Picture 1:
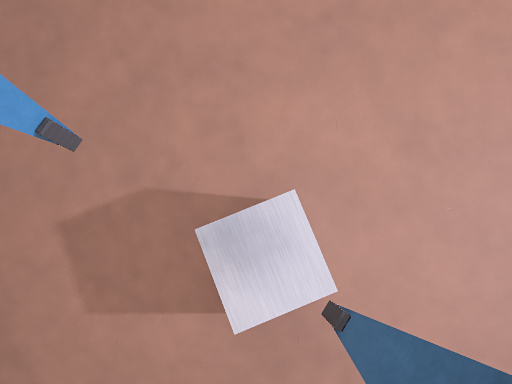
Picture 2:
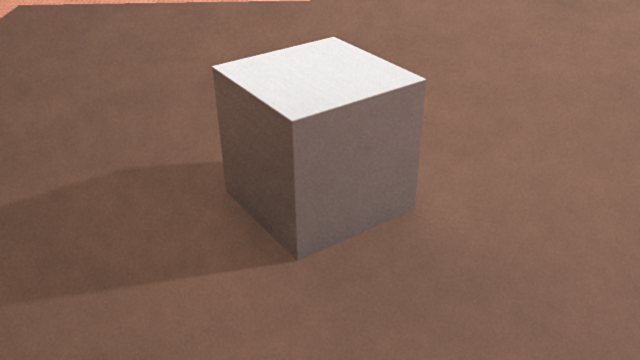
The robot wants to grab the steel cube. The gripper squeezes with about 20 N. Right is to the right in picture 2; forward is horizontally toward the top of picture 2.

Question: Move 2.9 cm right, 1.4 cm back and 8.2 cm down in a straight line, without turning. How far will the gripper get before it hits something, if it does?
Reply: All the way
